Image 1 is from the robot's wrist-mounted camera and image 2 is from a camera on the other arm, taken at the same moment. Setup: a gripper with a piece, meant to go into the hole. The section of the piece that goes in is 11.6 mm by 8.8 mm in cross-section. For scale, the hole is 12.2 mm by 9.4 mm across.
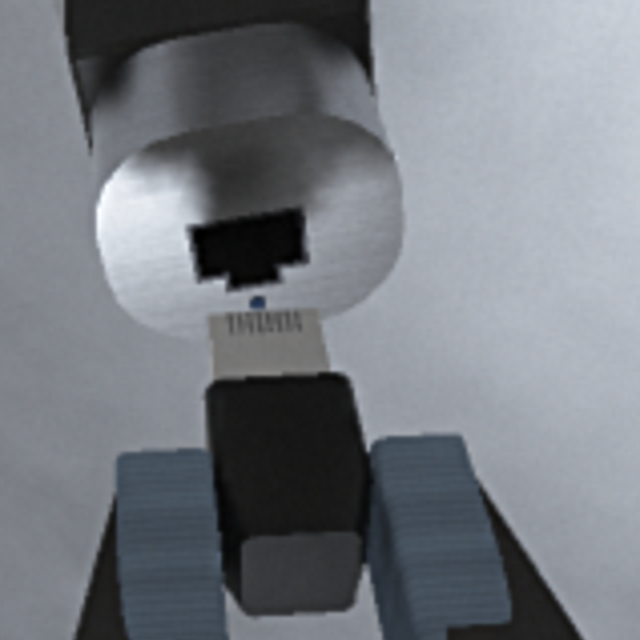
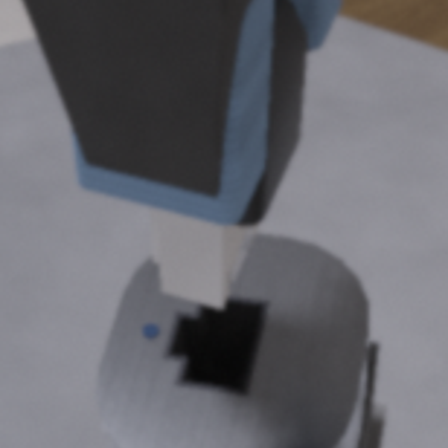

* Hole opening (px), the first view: (248, 245)
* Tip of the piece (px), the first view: (262, 334)
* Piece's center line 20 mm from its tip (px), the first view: (282, 462)
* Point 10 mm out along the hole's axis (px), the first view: (259, 300)
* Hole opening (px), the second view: (223, 342)
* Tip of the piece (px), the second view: (210, 260)
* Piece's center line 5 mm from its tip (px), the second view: (210, 229)
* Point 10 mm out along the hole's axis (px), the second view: (218, 291)
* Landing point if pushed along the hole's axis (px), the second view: (218, 339)
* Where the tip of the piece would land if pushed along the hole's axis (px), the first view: (246, 250)
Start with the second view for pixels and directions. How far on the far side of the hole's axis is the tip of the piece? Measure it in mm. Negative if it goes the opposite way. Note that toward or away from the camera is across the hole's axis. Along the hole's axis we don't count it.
+0.5
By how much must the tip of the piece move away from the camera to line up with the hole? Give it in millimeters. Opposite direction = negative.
-0.5
